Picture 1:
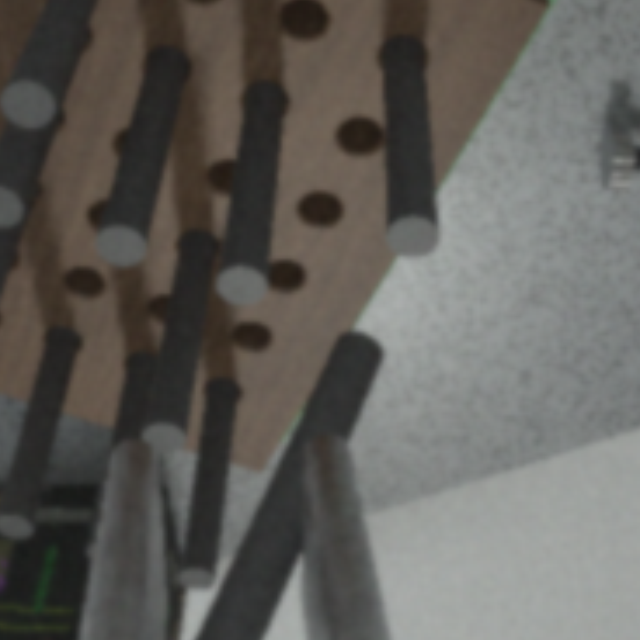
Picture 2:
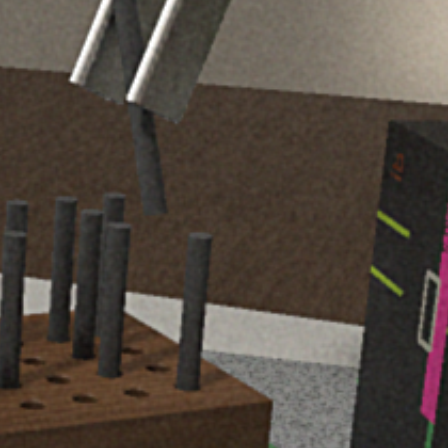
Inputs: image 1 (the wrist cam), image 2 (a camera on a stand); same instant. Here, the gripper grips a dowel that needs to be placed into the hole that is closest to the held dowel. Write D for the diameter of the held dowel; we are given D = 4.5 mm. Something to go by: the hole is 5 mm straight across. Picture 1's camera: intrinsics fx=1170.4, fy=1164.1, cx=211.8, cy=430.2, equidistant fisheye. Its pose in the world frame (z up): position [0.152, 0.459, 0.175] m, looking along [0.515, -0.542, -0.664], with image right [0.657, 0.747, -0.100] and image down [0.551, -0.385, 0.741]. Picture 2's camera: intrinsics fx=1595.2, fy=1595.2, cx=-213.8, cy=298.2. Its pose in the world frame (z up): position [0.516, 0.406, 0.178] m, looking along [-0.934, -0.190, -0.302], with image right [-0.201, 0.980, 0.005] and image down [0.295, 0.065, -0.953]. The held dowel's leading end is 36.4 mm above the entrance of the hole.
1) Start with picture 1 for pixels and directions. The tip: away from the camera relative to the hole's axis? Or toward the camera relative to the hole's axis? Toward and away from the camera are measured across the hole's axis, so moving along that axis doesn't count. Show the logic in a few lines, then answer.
Picture 1: tip at [359, 350], hole at [360, 137]
Picture 2: tip at [156, 213], hole at [136, 392]
Let g be the gap along the axis, d the offset away from picture 1's camera, and s the offset to the right in picture 1
s ≈ 0.2 mm
In picture 1 it looks 18.7 mm out along the axis: 0.55 g + 0.84 d = 18.7
In picture 2 it looks 34.6 mm out along the axis: 0.94 g - 0.28 d - 0.2 s = 34.6
Solving: g = 36.4 mm, d = -1.6 mm
So: toward
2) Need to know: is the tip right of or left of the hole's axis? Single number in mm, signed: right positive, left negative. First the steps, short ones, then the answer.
Tip at [359, 350], hole at [360, 137]
Gap along the axis ≈ 36.4 mm
Pushed straight in, it lands at [361, 125]
Its miss has a component of 1.3 px right
Scale that way ≈ 8.97 px/mm
Offset = 1.3 / 8.97 = 0.1 mm
So: 0.1
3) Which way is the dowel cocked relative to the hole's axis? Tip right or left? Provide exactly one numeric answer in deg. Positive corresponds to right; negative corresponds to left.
16
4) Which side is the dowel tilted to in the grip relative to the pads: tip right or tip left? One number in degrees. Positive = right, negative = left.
22
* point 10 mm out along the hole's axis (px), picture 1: [359, 188]
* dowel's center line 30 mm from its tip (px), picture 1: [237, 621]
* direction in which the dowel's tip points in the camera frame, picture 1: [0.37, -0.70, 0.62]
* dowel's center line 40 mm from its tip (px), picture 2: [125, 7]
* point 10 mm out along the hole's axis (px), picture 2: [140, 344]
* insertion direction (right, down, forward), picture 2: [0.00, 0.95, 0.30]
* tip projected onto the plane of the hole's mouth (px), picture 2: [142, 390]
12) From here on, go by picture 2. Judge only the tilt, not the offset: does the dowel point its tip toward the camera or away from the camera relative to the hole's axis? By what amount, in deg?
toward, 10 deg
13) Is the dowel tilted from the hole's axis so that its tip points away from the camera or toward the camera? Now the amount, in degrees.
toward, 10 deg
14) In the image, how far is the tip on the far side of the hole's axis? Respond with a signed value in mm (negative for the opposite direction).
1.2
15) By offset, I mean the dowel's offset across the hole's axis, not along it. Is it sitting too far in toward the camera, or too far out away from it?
Too far out away from it
